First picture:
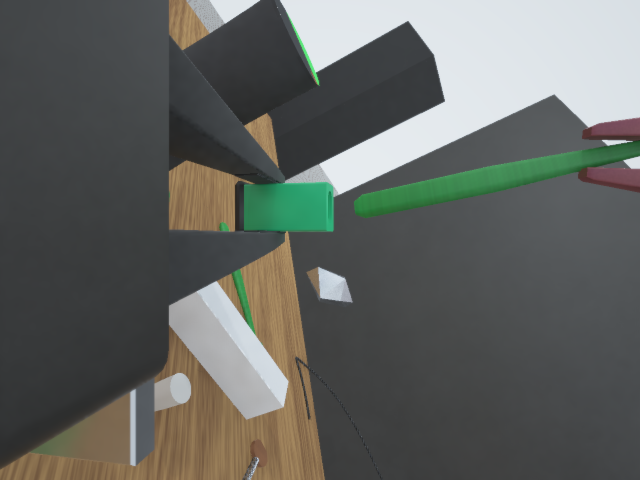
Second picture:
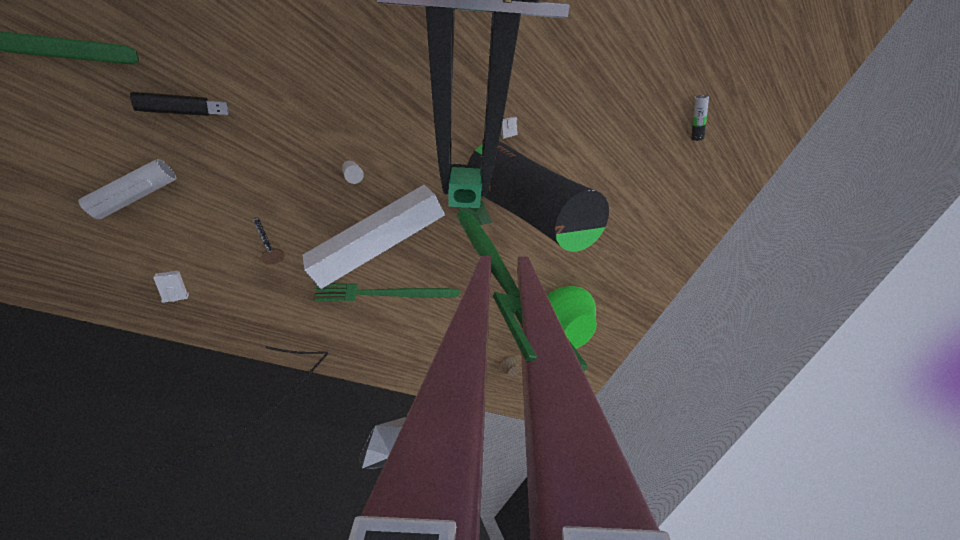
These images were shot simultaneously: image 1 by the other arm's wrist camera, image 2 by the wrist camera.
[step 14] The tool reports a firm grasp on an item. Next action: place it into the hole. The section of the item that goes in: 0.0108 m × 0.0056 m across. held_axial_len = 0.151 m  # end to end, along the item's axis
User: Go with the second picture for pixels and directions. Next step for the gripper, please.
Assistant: Swing the item's rear end 10.2 degrees to the left and 7.8 degrees away from the viewer, pivoting on its leading end. Twist it 16.4 degrees anticlockwise, as seen from its rear end. Move the item 8.4 mm toward the viewer. Then guide it straight in.

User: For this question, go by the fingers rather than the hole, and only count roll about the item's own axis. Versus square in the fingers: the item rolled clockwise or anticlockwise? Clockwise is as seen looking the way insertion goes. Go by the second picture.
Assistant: Clockwise

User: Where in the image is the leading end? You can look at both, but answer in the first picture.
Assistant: (355, 208)

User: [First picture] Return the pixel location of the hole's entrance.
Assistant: (330, 207)

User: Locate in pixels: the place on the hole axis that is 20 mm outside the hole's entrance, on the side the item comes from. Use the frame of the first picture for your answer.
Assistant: (377, 206)

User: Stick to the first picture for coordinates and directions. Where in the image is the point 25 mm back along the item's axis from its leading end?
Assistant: (412, 196)

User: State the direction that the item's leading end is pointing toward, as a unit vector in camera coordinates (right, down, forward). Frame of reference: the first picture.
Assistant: [-0.92, 0.18, 0.34]

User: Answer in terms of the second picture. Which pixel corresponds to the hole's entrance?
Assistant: (464, 196)

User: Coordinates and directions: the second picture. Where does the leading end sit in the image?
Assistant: (464, 214)

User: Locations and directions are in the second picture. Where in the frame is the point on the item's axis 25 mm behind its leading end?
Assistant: (471, 226)

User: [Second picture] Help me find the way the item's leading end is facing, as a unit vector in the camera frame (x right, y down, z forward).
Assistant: [-0.20, -0.39, 0.90]

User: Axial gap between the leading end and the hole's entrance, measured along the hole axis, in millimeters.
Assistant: 9.8 mm

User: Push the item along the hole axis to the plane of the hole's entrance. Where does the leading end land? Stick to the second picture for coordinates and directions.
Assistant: (464, 208)

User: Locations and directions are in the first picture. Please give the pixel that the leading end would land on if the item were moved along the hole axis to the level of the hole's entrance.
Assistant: (333, 208)
